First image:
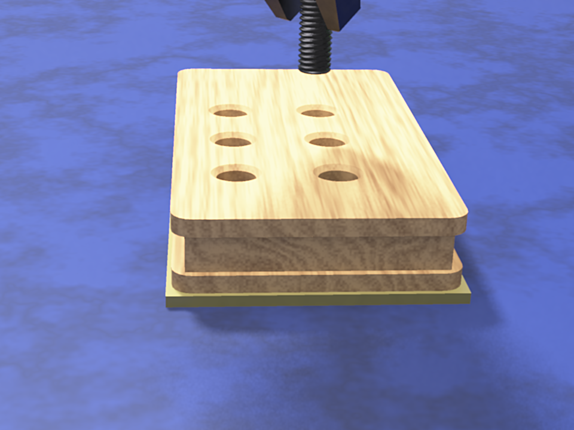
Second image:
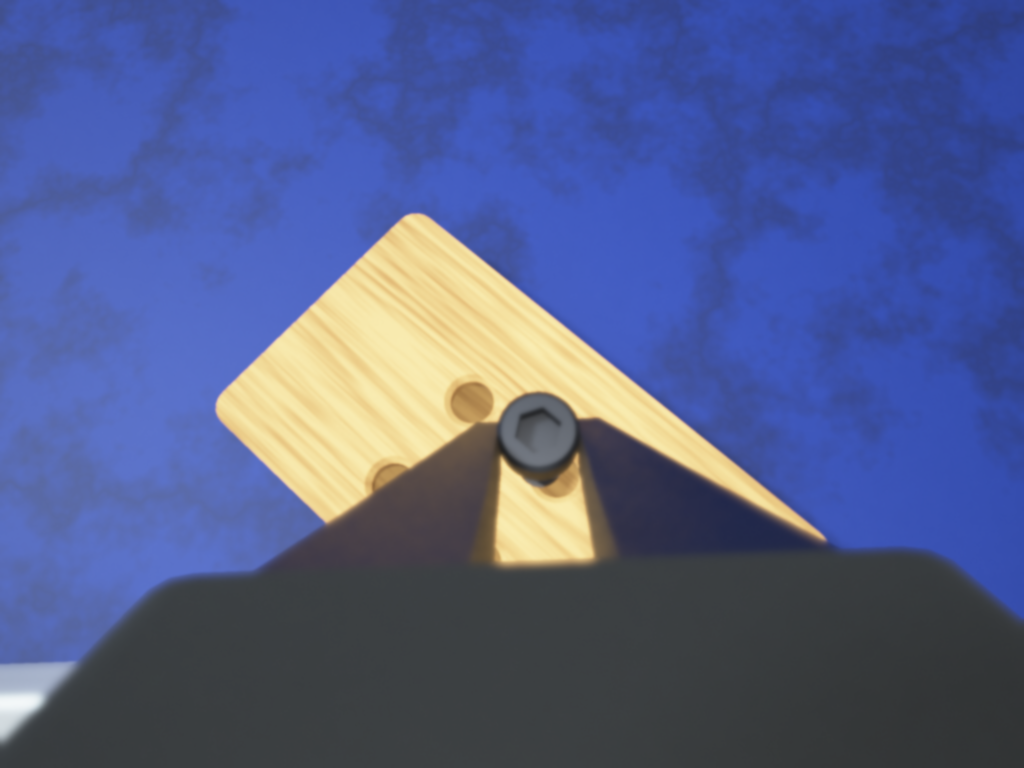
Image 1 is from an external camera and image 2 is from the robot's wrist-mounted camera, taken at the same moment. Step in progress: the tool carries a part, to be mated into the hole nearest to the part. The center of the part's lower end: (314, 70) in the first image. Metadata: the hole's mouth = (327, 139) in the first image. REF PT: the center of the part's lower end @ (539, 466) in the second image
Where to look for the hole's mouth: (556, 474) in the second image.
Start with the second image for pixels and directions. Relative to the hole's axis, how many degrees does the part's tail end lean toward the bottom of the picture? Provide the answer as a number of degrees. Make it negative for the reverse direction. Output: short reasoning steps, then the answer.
Tip at (539, 466)
30 mm back along its center line: (538, 430)
If it were straight, that would be at (538, 430)
The difference has a component of 0.0 px toward the top of the picture
At about 5.27 px/mm, that's 0.0 / 5.27 = 0.0 mm
Its tail end leans asin(0.0 / 30) = 0° that way
Answer: 0
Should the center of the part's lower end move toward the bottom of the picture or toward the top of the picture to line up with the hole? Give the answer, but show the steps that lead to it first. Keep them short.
Tip at (539, 466), hole at (556, 474)
Gap along the axis ≈ 20.9 mm
Pushed straight in, it lands at (540, 484)
Its miss has a component of 10.5 px toward the bottom of the picture
Scale that way ≈ 4.07 px/mm
Offset = 10.5 / 4.07 = 2.6 mm
Answer: Up
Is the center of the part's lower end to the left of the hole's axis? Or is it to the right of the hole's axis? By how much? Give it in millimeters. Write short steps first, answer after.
Tip at (539, 466), hole at (556, 474)
Gap along the axis ≈ 20.9 mm
Pushed straight in, it lands at (540, 484)
Its miss has a component of 16.4 px left
Scale that way ≈ 4.13 px/mm
Offset = 16.4 / 4.13 = 4.0 mm
Answer: Left, 4.0 mm
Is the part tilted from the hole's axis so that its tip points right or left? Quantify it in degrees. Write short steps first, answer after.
Tip at (539, 466)
30 mm back along its center line: (538, 430)
If it were straight, that would be at (538, 430)
The difference has a component of 0.0 px right
At about 5.45 px/mm, that's 0.0 / 5.45 = 0.0 mm
Its tail end leans asin(0.0 / 30) = 0° that way
Answer: 0°
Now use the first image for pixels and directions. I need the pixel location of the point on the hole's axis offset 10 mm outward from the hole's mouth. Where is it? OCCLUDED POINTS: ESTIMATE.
(328, 107)
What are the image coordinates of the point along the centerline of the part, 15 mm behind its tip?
(316, 20)
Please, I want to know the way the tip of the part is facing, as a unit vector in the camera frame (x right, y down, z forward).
[-0.03, 0.92, 0.39]
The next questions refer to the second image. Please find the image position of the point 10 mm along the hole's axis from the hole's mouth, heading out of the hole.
(557, 465)
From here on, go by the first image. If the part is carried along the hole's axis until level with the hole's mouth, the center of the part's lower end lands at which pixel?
(311, 137)
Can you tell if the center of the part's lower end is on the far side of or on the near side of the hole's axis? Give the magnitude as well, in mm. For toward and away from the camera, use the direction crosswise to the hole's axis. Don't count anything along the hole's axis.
Far side, 0.7 mm
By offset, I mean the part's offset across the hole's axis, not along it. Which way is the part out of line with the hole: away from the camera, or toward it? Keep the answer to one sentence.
It is out of line away from the camera.
